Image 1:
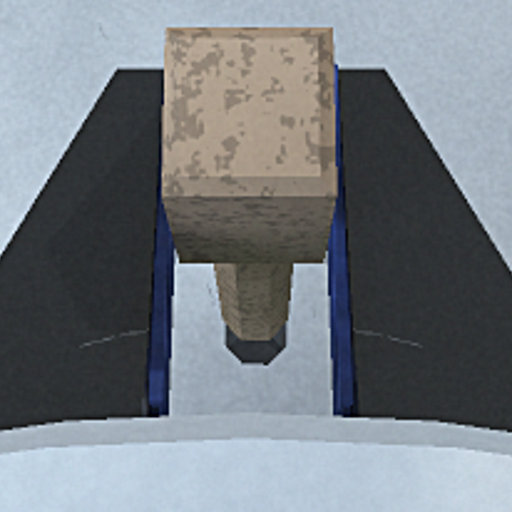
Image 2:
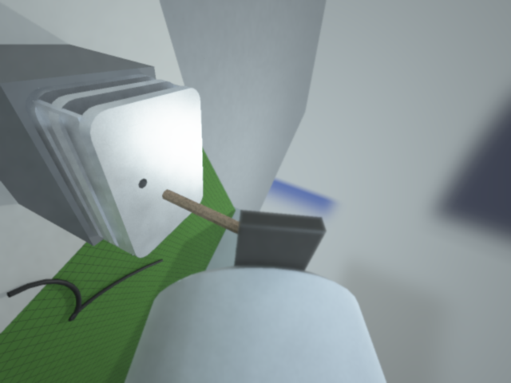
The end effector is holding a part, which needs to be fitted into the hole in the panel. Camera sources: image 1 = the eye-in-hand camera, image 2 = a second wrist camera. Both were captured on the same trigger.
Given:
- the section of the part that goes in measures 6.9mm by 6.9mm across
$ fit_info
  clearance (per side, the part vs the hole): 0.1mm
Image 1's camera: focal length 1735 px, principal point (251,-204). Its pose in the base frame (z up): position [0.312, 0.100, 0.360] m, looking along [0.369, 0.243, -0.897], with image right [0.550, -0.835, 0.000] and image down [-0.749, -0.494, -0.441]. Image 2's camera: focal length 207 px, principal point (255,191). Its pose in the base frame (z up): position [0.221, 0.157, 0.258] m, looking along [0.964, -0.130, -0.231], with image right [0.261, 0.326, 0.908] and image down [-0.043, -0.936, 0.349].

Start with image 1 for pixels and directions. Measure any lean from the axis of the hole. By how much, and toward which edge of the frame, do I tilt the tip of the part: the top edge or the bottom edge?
2° toward the bottom edge
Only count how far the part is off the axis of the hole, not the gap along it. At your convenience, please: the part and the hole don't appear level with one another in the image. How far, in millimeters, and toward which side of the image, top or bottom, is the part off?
Toward the bottom, 0.6 mm
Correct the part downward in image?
No
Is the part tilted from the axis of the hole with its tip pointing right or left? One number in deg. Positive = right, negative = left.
0
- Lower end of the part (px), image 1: (255,306)
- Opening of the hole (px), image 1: (255,332)
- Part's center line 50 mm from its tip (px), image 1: (252,216)
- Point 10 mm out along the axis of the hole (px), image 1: (256,317)
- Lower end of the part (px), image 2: (166,194)
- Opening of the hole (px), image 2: (142,183)
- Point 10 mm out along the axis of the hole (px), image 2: (154,188)
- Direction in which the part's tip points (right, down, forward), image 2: [-0.90, -0.36, 0.26]
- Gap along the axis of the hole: 20.7 mm
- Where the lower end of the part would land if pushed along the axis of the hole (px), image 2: (142,183)
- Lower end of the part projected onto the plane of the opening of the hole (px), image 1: (254,337)
